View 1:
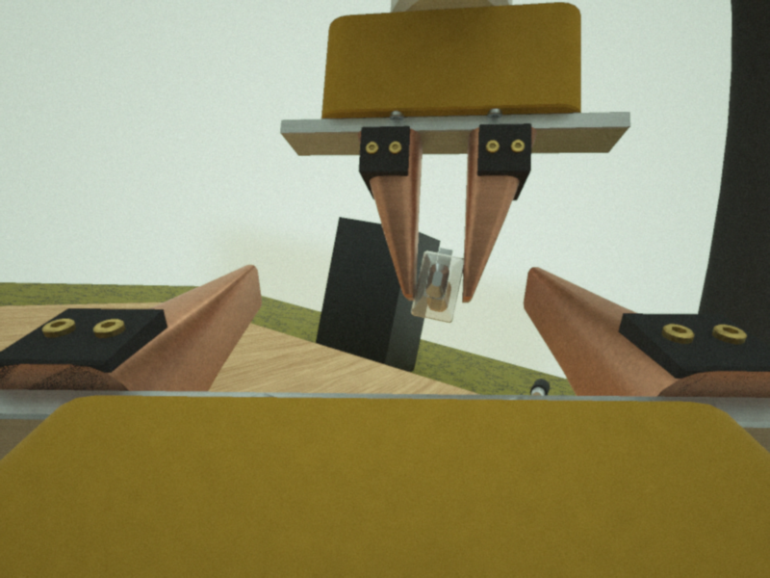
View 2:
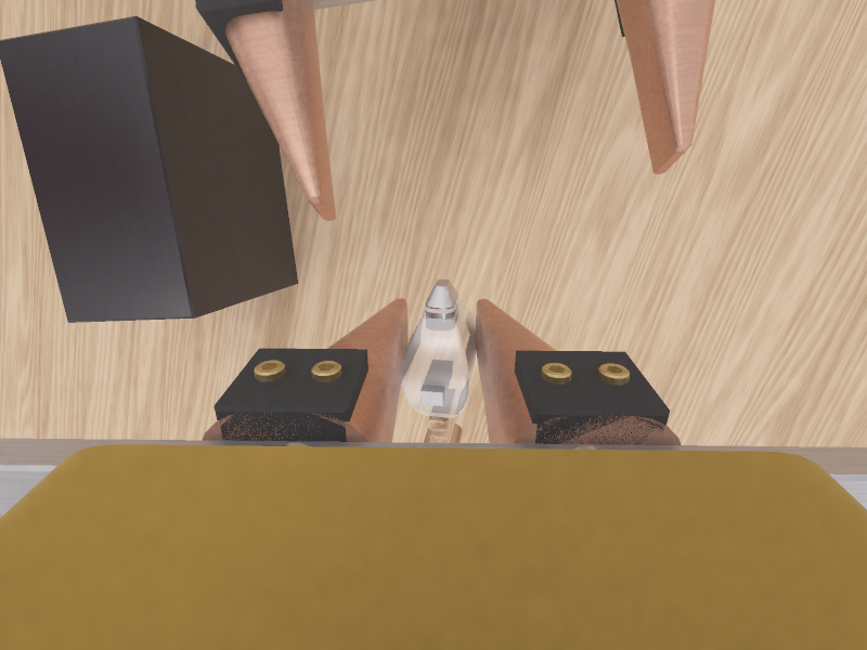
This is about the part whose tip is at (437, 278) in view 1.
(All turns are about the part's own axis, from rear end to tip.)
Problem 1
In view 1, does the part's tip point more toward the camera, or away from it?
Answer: toward
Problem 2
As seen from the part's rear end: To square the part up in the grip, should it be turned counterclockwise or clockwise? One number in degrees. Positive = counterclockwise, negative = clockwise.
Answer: -10
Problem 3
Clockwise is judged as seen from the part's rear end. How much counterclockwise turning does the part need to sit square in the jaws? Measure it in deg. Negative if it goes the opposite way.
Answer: -10
